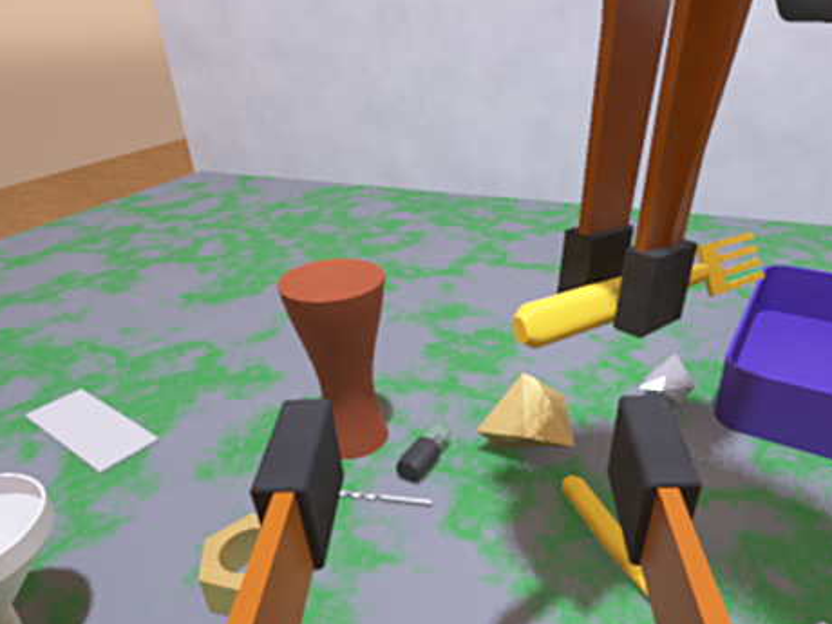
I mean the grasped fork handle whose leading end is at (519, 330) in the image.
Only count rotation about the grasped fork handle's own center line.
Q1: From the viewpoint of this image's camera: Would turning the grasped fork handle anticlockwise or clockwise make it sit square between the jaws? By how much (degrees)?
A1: Clockwise, 30°
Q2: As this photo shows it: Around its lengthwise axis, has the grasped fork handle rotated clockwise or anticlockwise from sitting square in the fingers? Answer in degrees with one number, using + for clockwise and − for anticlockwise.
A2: -30
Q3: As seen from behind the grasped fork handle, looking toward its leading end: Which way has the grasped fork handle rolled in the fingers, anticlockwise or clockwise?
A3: Clockwise
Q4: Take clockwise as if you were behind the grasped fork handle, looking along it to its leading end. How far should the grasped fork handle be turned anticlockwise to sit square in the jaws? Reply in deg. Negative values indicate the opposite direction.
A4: +30
